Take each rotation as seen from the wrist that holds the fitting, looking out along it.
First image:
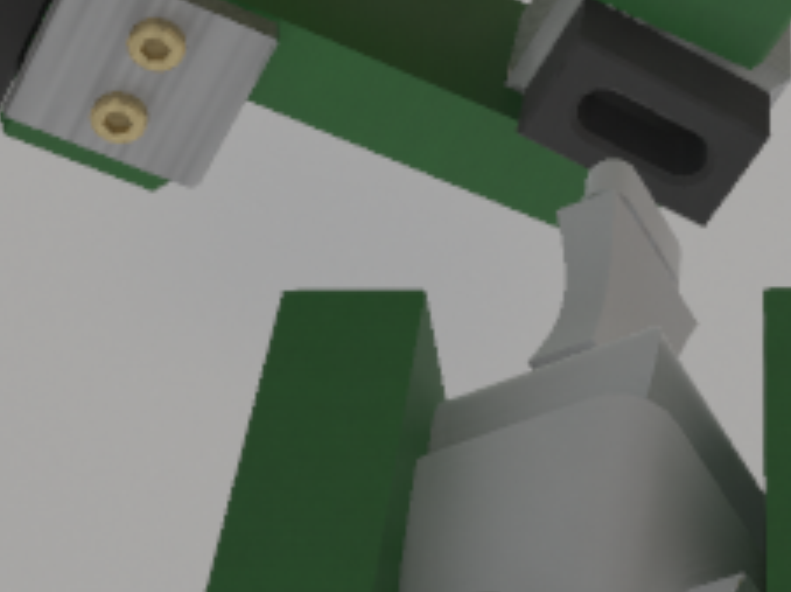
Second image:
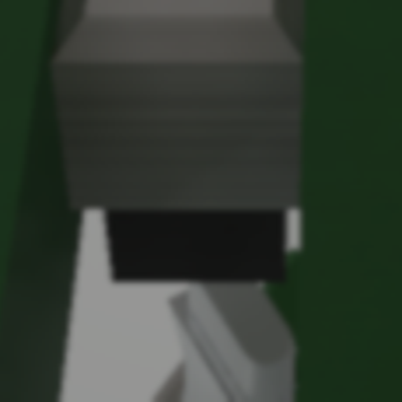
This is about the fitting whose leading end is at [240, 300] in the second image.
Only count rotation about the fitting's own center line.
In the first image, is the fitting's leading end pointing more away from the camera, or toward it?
away
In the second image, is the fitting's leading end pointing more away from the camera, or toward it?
toward
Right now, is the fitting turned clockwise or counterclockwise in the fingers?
counterclockwise
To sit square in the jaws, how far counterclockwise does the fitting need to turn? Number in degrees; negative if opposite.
-24.9
